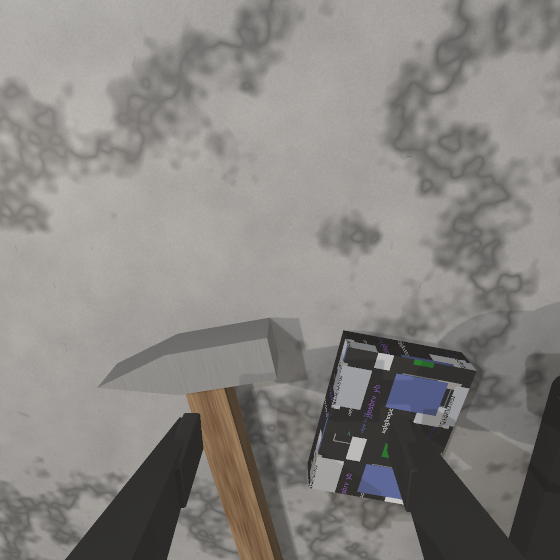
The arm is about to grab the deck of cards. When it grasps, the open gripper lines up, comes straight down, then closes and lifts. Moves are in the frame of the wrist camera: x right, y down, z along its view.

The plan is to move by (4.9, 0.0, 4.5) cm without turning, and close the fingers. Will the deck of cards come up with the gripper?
Yes.

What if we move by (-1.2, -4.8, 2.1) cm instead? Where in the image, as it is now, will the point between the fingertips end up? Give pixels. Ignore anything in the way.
(266, 306)

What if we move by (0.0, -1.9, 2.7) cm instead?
(292, 367)
